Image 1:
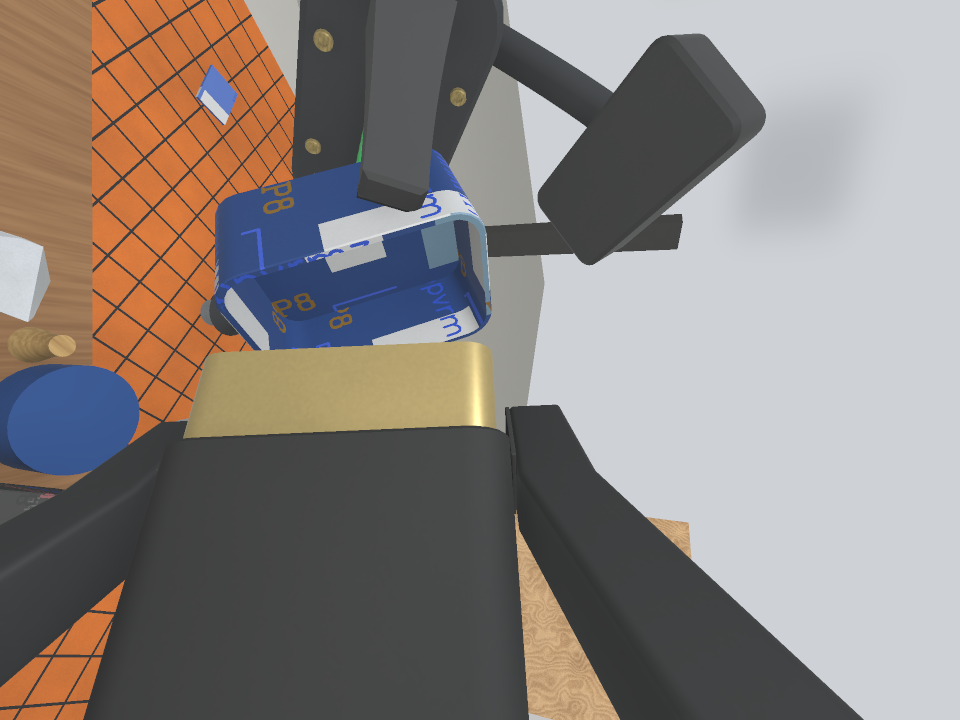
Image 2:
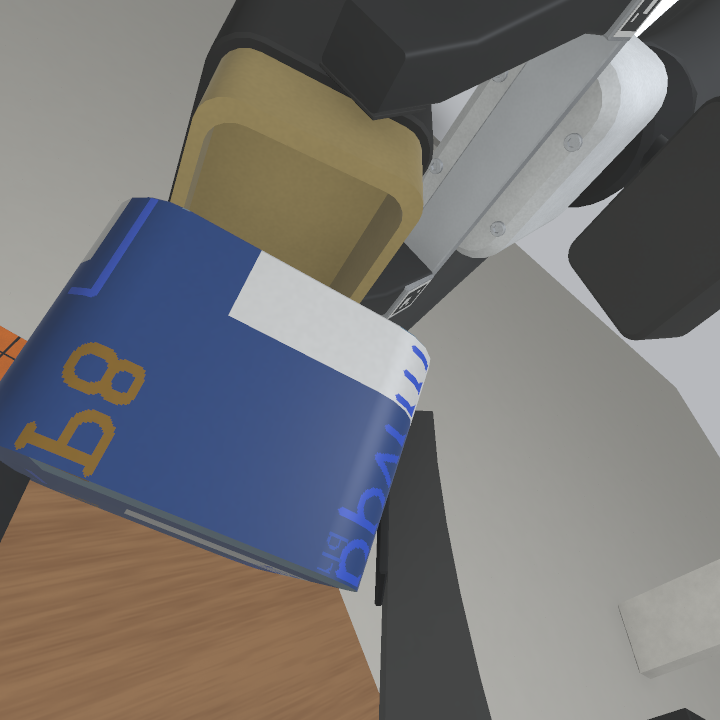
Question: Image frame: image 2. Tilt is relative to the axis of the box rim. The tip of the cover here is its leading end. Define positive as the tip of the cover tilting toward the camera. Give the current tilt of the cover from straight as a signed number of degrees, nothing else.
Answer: 17
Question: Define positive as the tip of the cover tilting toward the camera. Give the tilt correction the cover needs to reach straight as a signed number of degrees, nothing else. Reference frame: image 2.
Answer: -17
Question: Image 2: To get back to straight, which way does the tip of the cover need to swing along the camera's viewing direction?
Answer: Away from the camera
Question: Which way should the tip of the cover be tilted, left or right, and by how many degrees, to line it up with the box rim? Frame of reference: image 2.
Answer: Left, 11 degrees
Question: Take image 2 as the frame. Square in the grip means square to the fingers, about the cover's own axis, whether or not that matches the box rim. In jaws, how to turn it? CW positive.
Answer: -25°
